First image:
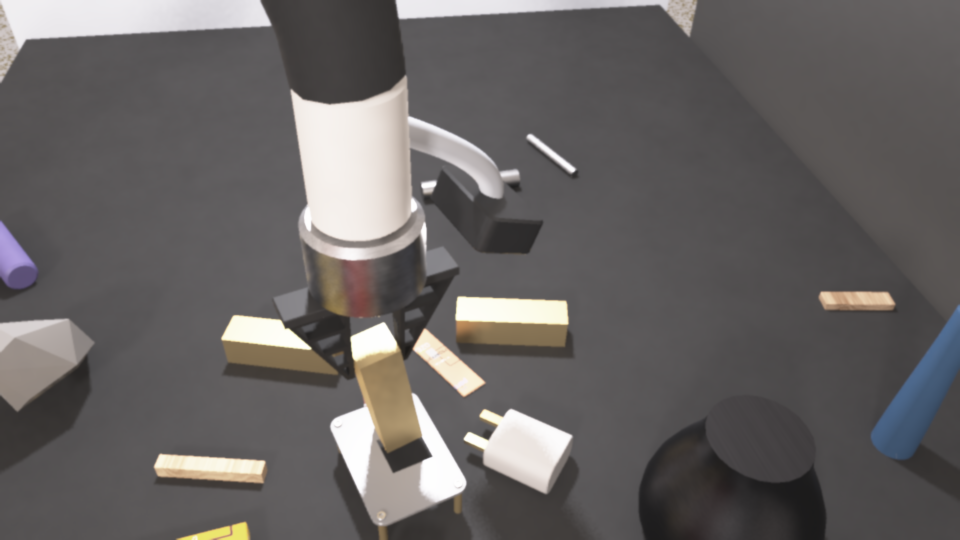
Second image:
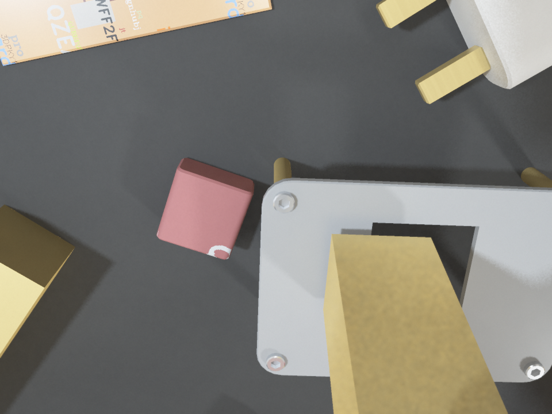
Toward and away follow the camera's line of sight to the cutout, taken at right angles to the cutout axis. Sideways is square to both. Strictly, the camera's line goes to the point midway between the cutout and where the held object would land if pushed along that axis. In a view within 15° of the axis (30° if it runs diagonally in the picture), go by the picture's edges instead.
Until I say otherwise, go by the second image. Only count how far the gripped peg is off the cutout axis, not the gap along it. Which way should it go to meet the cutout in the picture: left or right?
Right
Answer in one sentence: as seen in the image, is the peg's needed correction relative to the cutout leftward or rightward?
Its needed correction is rightward.
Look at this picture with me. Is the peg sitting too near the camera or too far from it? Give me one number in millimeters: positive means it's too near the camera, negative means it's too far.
+6.1 mm
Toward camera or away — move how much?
6.1 mm away from the camera.
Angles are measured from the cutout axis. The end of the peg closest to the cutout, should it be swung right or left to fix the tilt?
It should be swung left.
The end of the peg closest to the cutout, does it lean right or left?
It leans right.
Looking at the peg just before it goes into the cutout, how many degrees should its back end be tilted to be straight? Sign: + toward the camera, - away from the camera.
+7°
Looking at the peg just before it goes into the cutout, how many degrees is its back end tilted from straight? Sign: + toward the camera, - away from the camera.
-7°
